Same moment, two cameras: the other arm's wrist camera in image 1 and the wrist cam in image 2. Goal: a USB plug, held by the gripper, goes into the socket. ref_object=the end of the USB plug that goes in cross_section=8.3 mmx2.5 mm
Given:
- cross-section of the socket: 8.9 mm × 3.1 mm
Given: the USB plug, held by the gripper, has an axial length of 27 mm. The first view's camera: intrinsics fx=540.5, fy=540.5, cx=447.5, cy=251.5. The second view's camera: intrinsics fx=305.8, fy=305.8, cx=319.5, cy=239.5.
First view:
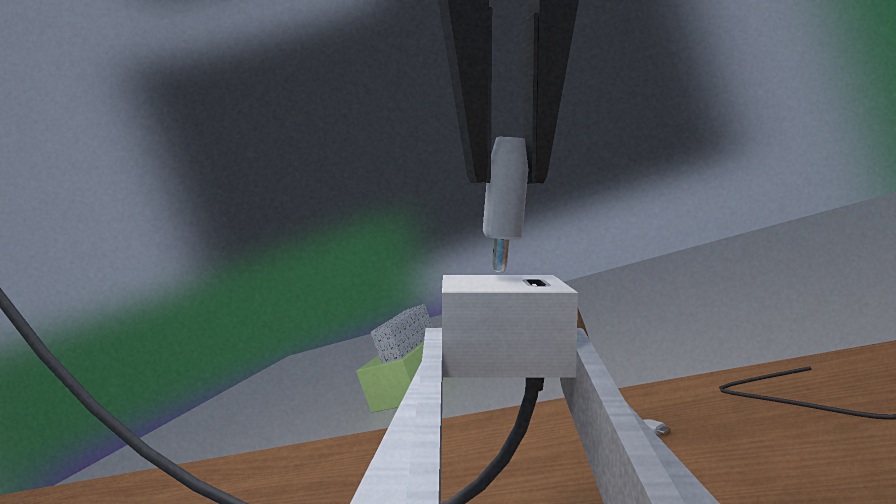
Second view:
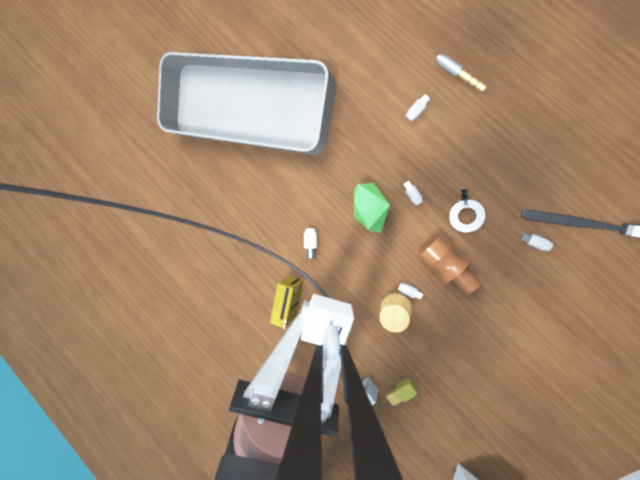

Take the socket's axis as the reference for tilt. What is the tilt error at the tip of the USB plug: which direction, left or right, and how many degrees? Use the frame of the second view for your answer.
Left, 2°
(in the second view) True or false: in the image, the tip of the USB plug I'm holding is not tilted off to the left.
False
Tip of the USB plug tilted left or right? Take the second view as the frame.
Left
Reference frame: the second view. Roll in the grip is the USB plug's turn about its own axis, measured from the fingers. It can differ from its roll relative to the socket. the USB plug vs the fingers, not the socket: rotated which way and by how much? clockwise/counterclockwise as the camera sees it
clockwise, 17°
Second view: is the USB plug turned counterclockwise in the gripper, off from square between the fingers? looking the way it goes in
no
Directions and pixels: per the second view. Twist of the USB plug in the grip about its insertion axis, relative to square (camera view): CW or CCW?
CW
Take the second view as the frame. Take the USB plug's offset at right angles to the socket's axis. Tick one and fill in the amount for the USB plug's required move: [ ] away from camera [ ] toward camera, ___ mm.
Away from camera, 7.2 mm
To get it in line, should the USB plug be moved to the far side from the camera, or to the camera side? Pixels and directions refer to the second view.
To the far side from the camera, 7.2 mm.
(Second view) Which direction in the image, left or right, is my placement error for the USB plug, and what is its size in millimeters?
Left, 4.7 mm
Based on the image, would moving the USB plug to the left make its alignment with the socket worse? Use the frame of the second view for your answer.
Yes
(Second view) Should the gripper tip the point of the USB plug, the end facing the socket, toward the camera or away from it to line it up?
Away from it
